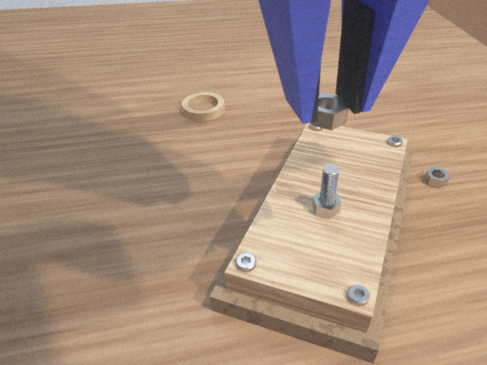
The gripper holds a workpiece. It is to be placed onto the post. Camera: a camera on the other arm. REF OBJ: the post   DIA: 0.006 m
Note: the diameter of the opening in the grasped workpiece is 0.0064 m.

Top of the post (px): (331, 168)
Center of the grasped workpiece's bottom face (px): (326, 120)
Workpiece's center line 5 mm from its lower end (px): (328, 103)
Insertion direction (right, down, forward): [-0.02, 0.71, 0.70]
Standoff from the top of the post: 29 mm
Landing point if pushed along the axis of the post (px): (317, 197)

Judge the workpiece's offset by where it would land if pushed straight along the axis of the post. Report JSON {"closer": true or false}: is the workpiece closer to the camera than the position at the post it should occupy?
{"closer": true}

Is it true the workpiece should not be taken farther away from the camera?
No

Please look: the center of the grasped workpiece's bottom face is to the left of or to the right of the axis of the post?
Left

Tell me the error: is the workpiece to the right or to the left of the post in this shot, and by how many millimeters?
To the left, 3 millimeters
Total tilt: 2°
